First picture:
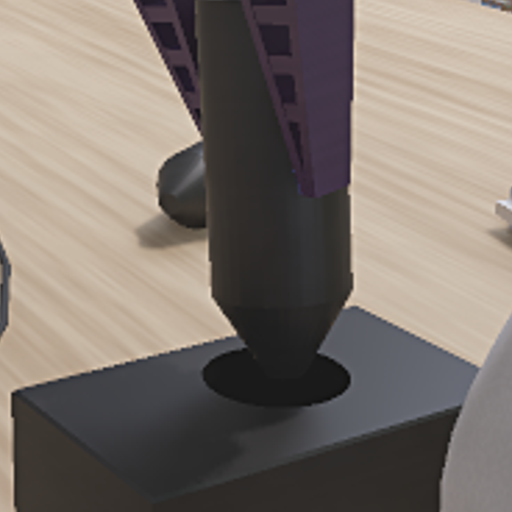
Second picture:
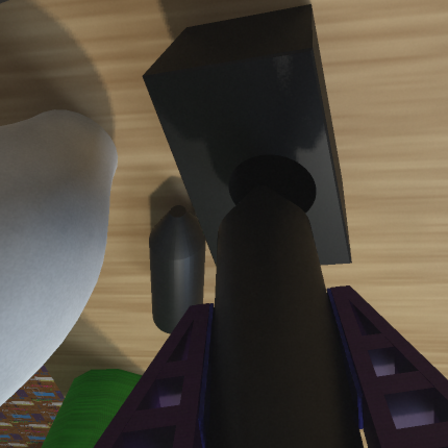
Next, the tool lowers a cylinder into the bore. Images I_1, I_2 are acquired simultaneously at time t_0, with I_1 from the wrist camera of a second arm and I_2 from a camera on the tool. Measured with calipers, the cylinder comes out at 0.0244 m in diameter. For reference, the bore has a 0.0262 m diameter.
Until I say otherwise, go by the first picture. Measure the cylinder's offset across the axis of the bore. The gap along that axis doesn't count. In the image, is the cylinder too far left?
No

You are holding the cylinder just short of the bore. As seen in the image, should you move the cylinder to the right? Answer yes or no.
No

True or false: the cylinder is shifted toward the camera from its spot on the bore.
True

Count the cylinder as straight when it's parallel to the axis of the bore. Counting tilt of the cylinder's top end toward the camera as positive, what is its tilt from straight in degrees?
-9°

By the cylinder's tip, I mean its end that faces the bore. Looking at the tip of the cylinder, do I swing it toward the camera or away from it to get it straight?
Away

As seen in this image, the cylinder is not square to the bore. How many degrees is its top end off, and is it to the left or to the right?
5 degrees, to the left

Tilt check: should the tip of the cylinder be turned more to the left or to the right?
left
